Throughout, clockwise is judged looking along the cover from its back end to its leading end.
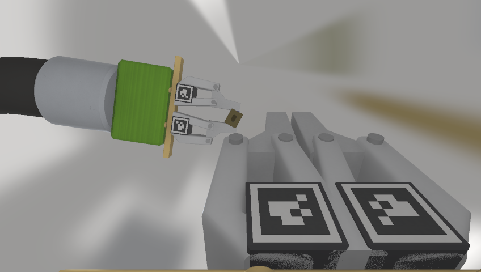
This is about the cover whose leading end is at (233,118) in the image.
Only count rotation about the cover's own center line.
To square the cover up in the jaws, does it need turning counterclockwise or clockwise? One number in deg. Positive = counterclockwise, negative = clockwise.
-20
